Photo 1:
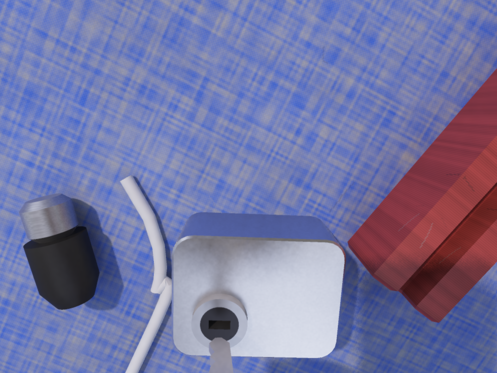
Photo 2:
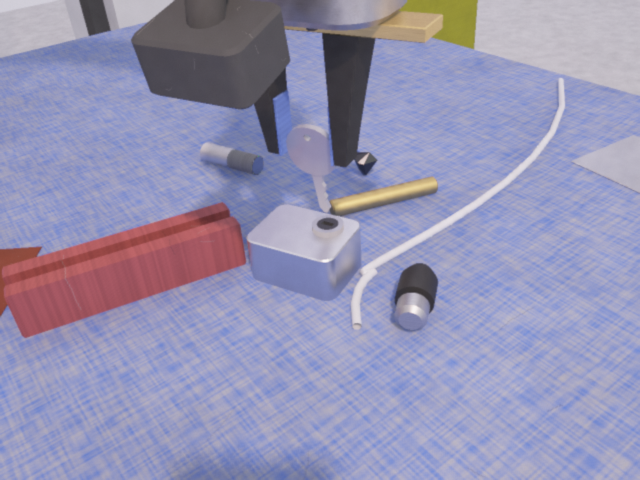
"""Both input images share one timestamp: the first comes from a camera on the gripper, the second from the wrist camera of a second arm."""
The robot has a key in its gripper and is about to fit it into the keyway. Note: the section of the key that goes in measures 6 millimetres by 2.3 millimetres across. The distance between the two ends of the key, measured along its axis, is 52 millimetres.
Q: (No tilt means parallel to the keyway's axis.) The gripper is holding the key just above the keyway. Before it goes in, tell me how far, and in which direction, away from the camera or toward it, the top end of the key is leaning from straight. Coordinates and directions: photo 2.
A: 3 degrees, toward the camera

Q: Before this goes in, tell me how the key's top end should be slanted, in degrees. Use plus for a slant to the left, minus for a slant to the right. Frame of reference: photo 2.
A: -8°

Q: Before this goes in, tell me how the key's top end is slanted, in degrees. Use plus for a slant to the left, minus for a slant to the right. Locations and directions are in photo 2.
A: +8°
